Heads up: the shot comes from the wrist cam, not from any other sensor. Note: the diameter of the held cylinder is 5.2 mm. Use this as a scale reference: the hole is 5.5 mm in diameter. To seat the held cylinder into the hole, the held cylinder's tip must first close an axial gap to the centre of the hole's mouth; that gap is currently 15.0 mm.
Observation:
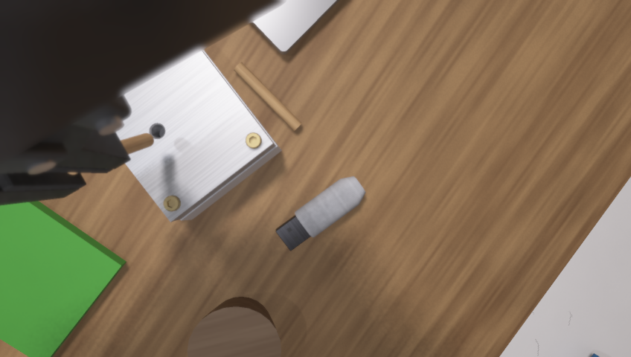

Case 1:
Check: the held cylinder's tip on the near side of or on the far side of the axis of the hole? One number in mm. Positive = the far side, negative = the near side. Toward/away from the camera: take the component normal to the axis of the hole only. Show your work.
Leading end at (147, 139), hole at (157, 131)
Gap along the axis ≈ 15.0 mm
Pushed straight in, it lands at (164, 143)
Its miss has a component of 9.8 px to the near side
Scale that way ≈ 2.46 px/mm
Offset = 9.8 / 2.46 = 4.0 mm
So: -4.0
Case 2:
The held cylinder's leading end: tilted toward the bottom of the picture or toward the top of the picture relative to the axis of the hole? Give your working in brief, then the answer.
Leading end at (147, 139)
10 mm back along its center line: (131, 145)
If it were straight, that would be at (133, 136)
The difference has a component of 8.5 px toward the bottom of the picture
At about 2.95 px/mm, that's 8.5 / 2.95 = 2.9 mm
Its tail end leans asin(2.9 / 10) = 17° that way, so its leading end points toward the top of the picture
So: up
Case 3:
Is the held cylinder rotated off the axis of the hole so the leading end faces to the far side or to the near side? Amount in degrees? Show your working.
Leading end at (147, 139)
10 mm back along its center line: (131, 145)
If it were straight, that would be at (133, 136)
The difference has a component of 0.6 px to the far side
At about 2.95 px/mm, that's 0.6 / 2.95 = 0.2 mm
Its tail end leans asin(0.2 / 10) = 1° that way, so its leading end points to the near side
So: near side, 1°
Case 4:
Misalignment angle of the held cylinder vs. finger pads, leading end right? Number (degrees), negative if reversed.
12
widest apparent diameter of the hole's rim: 13 px
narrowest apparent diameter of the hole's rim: 13 px
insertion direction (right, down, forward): [0.00, 0.00, 1.00]
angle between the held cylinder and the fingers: 17°
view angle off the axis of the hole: 24°
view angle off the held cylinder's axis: 31°
